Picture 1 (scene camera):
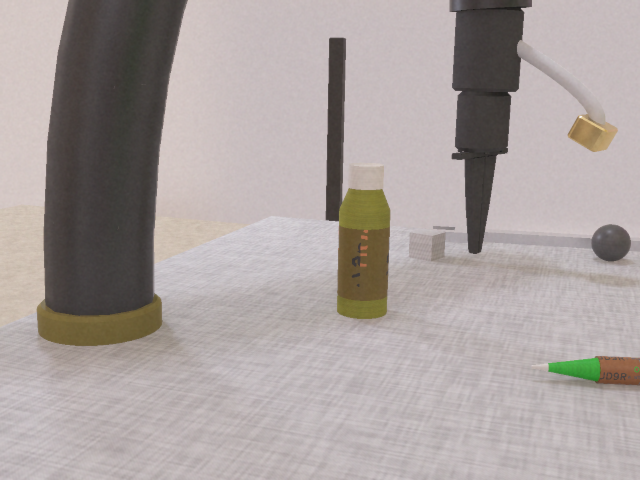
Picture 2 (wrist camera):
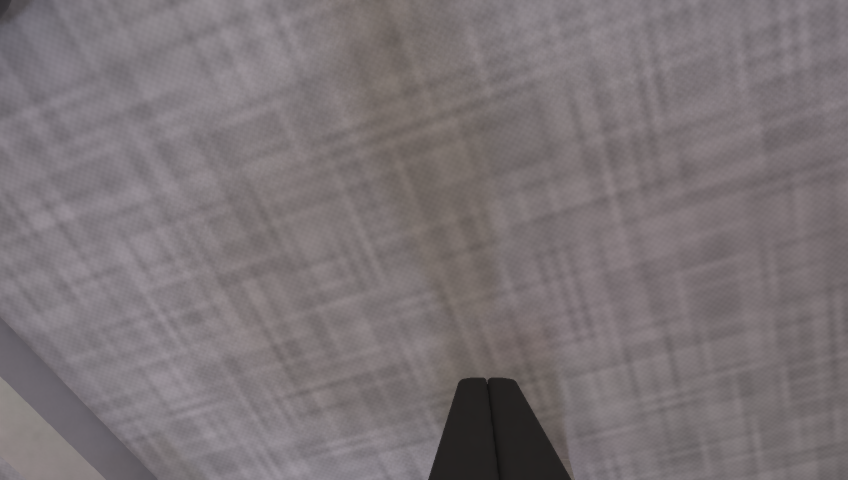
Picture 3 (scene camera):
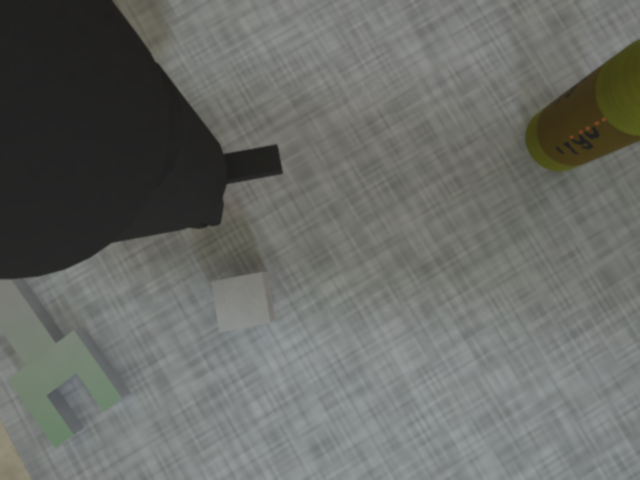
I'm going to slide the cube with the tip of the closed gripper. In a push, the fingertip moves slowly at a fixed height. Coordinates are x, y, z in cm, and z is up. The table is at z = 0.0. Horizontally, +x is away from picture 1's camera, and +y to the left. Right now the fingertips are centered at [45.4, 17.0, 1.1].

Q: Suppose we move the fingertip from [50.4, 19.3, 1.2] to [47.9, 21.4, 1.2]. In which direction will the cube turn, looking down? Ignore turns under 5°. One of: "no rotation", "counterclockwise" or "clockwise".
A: no rotation
